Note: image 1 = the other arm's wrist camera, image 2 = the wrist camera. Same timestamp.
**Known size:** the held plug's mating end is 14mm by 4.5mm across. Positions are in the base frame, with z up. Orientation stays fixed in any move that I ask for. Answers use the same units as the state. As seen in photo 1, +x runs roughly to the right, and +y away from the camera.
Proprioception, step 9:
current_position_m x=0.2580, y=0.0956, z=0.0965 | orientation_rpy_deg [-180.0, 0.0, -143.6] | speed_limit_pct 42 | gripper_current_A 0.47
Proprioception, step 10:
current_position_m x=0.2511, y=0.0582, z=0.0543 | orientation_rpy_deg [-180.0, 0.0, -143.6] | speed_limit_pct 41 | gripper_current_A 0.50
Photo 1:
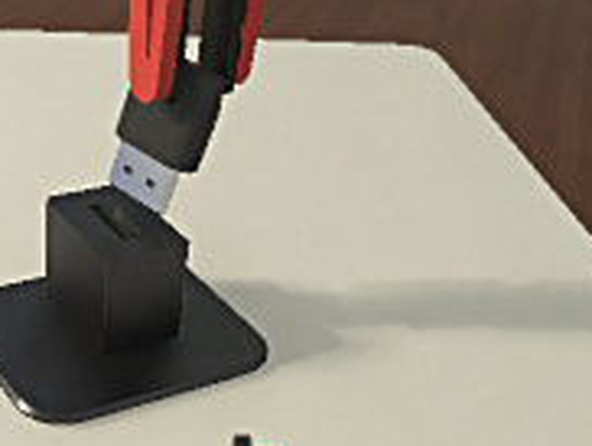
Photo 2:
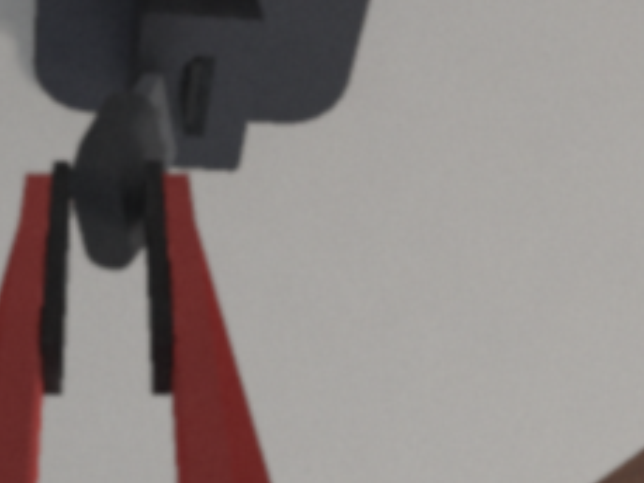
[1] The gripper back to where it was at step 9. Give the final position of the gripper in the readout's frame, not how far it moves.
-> x=0.2580, y=0.0956, z=0.0965
